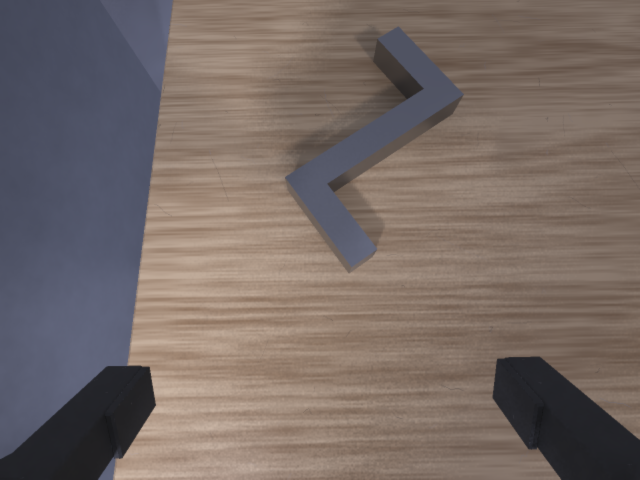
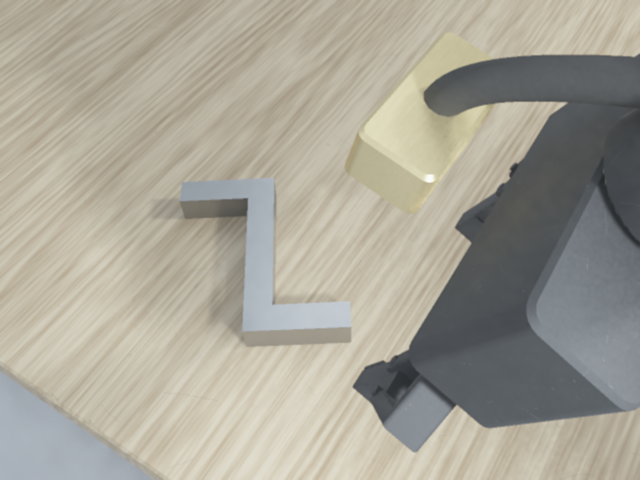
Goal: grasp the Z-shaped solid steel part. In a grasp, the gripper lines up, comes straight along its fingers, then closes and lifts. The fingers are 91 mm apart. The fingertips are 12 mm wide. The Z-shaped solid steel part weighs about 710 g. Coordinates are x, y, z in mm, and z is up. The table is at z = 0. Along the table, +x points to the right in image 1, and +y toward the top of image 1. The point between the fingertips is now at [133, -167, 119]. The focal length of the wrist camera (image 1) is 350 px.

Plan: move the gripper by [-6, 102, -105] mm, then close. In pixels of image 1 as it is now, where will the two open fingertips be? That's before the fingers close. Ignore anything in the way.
[241, 190] and [385, 187]

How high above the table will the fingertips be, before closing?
14 mm

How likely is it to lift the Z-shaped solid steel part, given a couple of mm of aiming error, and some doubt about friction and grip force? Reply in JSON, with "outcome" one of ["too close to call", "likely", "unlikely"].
{"outcome": "too close to call"}
